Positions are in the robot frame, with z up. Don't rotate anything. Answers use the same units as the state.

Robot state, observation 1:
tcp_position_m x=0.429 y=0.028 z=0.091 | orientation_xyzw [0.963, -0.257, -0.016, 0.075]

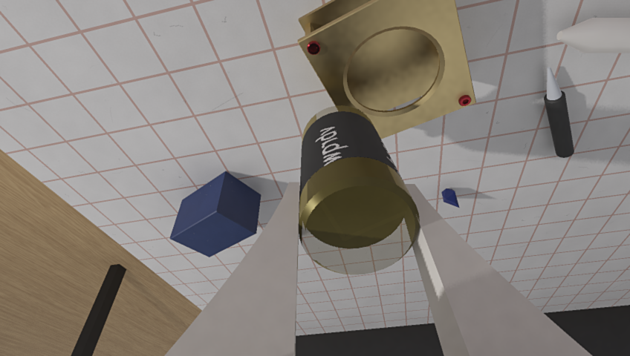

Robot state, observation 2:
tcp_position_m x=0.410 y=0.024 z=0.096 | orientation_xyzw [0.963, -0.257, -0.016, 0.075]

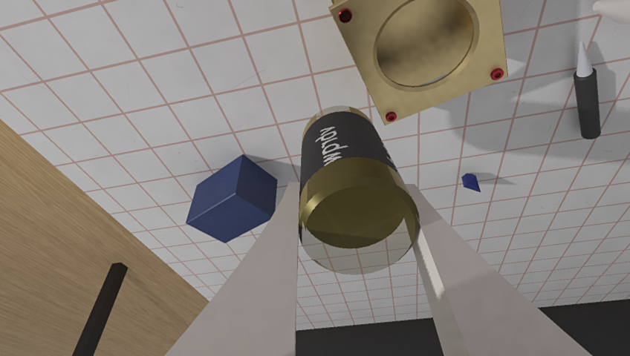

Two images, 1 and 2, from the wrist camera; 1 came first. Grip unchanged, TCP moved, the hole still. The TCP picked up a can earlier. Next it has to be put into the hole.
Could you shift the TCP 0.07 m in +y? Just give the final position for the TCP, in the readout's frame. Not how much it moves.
x=0.410 y=0.094 z=0.096
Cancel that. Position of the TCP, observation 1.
x=0.429 y=0.028 z=0.091
